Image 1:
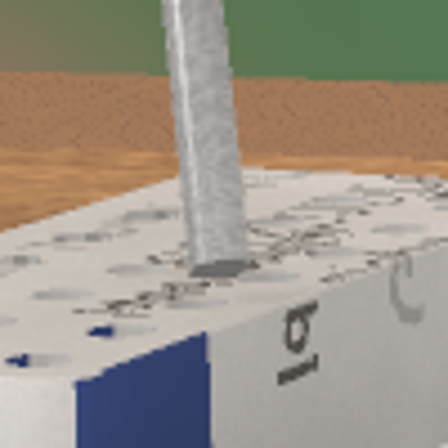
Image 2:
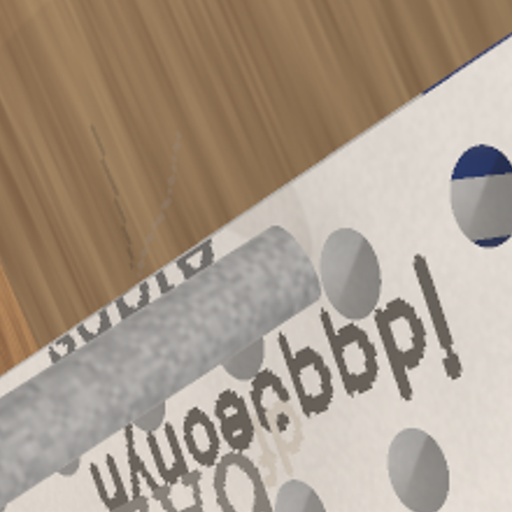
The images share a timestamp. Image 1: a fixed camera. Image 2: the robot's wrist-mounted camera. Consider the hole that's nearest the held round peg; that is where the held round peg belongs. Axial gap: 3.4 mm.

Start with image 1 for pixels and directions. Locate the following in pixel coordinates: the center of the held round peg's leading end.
(220, 269)

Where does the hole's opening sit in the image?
(195, 303)

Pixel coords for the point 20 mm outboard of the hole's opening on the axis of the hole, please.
(190, 114)

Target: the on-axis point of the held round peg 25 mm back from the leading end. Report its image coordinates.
(197, 46)

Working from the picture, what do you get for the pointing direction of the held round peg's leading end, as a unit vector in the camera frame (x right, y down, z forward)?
[0.11, 0.89, -0.44]

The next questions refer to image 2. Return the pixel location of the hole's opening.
(350, 274)

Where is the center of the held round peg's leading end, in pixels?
(294, 263)

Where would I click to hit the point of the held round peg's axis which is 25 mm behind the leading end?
(29, 434)

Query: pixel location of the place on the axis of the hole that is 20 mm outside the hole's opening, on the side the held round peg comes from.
(143, 308)

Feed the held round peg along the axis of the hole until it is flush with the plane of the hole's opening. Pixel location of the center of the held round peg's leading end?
(326, 258)

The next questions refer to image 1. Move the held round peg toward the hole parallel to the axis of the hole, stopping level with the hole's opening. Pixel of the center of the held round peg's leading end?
(221, 301)

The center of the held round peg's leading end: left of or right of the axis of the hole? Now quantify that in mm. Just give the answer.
Right, 2.7 mm

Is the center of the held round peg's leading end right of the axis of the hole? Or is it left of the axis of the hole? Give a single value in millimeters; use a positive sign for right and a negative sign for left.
2.7

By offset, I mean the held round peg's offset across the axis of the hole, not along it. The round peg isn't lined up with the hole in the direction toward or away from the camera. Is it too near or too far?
Too far

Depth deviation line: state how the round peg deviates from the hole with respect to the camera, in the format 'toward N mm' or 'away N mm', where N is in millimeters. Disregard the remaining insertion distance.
away 0.8 mm

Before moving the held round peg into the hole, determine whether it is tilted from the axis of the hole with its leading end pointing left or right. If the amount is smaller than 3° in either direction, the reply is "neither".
Right

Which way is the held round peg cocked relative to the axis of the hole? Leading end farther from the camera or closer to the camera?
Closer

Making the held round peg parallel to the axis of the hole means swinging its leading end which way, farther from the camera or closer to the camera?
Farther

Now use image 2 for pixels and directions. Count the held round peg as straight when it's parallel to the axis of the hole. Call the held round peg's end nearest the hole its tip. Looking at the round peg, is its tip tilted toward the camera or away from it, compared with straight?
toward
